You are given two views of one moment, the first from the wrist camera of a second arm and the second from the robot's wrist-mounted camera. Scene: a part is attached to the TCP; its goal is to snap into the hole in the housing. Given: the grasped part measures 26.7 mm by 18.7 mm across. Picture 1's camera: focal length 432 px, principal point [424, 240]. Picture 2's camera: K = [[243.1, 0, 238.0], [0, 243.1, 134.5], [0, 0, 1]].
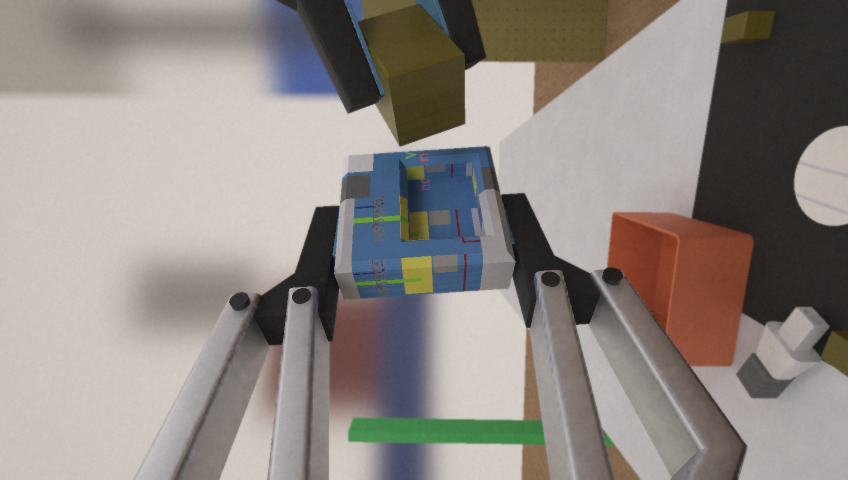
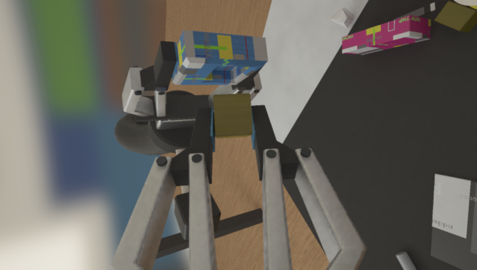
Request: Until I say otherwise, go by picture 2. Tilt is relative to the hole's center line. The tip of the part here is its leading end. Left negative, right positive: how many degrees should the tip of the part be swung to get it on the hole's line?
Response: -3.0°

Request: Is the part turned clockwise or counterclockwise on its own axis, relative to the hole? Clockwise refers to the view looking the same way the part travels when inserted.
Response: counterclockwise

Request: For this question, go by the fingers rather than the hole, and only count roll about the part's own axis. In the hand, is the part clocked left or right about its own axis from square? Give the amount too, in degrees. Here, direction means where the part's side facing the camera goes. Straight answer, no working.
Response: 3.5° right

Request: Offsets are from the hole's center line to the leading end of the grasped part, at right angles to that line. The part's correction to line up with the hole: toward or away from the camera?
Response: Away

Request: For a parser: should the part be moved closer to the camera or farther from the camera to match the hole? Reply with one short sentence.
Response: It should be moved farther from the camera.
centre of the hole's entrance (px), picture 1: [443, 194]
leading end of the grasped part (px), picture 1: [414, 108]
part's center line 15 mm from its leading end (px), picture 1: [408, 59]
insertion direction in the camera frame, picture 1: [0.04, 0.60, 0.80]
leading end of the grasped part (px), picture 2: [230, 98]
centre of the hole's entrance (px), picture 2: [227, 75]
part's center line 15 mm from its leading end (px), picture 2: [232, 125]
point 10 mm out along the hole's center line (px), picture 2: [229, 91]
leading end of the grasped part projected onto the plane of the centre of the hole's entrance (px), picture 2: [226, 66]
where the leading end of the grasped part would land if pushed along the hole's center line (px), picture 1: [417, 158]

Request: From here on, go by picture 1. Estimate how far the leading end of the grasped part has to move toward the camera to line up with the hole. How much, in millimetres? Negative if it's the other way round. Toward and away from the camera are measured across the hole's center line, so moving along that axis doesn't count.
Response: 16

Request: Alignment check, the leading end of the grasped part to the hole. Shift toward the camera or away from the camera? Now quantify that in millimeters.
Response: 16 mm toward
